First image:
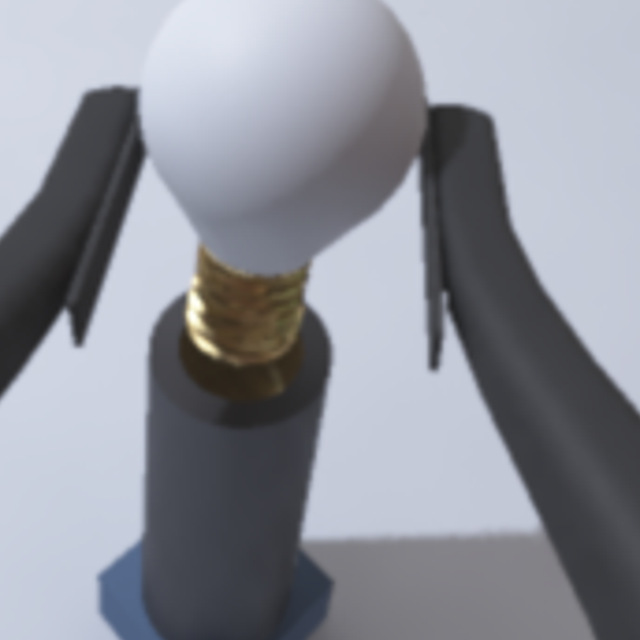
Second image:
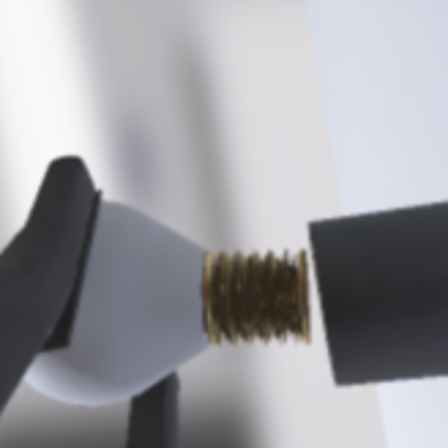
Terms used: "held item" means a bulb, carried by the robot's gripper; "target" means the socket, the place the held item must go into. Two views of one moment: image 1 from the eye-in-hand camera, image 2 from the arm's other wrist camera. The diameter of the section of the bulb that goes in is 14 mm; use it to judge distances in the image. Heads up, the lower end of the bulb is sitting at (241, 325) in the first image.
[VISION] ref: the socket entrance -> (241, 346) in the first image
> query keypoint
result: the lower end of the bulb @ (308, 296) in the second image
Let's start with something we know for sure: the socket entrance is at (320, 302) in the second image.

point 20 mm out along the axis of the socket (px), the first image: (254, 224)
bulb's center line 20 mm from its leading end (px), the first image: (266, 191)
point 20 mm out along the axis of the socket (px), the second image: (177, 320)
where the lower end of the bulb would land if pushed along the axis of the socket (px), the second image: (319, 294)
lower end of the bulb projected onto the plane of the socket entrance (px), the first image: (241, 332)
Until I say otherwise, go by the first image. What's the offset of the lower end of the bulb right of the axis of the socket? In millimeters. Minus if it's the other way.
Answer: -0.2
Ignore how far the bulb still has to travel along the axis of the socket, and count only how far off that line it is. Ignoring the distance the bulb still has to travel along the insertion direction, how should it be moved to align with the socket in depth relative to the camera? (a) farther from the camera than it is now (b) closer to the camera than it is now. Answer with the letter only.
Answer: b
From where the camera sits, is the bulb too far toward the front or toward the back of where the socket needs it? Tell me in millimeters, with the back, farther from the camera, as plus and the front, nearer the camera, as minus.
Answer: +2.1 mm
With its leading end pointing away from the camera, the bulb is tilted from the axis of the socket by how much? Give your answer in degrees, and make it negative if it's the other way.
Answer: -6
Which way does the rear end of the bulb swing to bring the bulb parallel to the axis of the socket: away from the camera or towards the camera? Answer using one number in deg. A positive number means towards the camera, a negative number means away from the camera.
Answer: 6
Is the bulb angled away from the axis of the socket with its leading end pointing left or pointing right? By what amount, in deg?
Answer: 4° left
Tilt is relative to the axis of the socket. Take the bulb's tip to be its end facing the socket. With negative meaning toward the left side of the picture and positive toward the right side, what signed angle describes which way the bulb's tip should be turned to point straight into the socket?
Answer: +4°
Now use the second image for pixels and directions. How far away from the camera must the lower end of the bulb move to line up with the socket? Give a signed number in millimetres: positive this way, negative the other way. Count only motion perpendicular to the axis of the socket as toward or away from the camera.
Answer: -1.8
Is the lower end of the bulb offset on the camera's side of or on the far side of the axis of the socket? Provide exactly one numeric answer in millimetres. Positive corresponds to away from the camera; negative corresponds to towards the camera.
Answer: 1.8
